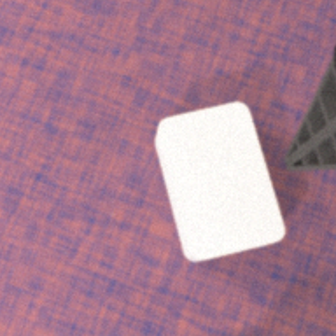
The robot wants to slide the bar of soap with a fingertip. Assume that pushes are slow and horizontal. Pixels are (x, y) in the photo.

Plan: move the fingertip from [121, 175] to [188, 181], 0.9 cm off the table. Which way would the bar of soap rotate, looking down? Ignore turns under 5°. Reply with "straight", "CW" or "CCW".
straight
